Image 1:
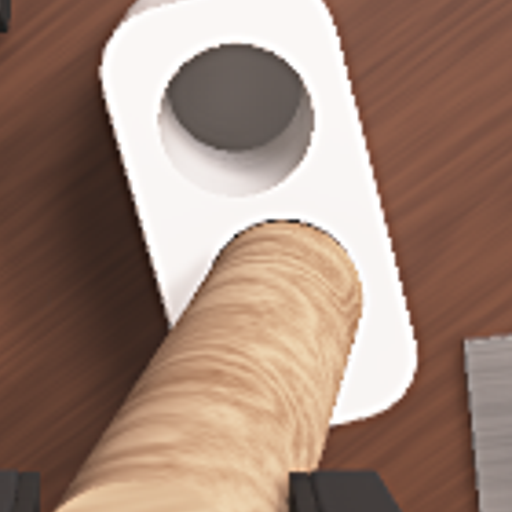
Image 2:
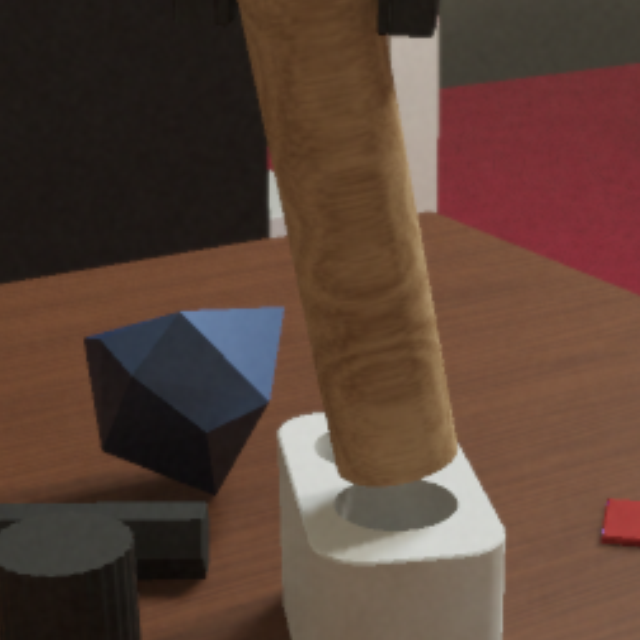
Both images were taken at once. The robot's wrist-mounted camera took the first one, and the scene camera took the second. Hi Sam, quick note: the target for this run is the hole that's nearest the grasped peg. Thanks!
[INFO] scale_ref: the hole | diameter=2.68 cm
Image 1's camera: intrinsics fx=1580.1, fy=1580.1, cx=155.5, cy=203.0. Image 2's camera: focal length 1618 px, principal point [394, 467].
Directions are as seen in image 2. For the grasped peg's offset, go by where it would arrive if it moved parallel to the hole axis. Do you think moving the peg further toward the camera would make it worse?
No

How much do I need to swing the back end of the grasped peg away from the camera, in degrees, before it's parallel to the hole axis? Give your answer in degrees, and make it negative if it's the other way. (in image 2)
+1

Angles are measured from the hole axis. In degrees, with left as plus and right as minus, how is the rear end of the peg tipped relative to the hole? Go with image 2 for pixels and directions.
+10°

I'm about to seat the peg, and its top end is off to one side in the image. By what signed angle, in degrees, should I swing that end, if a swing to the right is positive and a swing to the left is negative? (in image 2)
10°
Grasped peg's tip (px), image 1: [285, 297]
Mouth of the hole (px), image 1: [282, 292]
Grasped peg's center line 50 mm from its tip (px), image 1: [236, 403]
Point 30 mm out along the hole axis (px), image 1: [289, 344]
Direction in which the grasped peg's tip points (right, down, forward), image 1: [0.21, -0.24, 0.95]
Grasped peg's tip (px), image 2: [397, 458]
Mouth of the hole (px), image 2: [395, 503]
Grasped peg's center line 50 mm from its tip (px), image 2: [354, 235]
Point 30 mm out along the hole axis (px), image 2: [396, 372]
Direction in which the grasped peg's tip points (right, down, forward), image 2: [0.17, 0.89, 0.42]
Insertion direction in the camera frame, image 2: [0.00, 0.91, 0.41]
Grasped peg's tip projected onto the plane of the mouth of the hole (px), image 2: [397, 499]
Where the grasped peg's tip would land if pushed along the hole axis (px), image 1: [283, 282]

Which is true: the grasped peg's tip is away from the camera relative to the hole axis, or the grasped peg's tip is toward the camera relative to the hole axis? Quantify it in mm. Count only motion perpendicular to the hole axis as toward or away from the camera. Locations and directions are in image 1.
Toward, 1.9 mm

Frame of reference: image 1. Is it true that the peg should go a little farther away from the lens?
Yes
